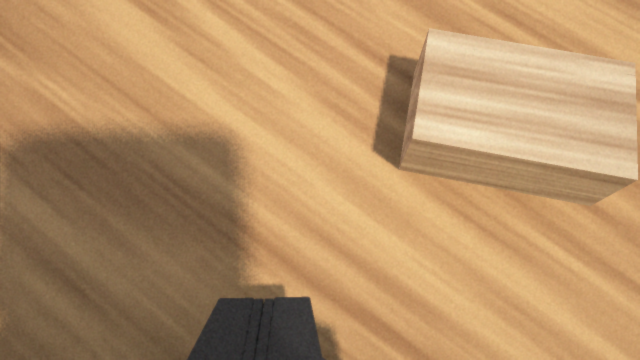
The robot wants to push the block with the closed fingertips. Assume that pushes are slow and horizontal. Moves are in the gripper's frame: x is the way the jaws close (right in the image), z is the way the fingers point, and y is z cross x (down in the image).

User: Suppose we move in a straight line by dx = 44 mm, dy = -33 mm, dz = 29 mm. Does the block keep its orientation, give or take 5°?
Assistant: No

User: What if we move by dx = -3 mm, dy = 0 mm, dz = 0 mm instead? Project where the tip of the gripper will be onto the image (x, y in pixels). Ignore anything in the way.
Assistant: (247, 323)
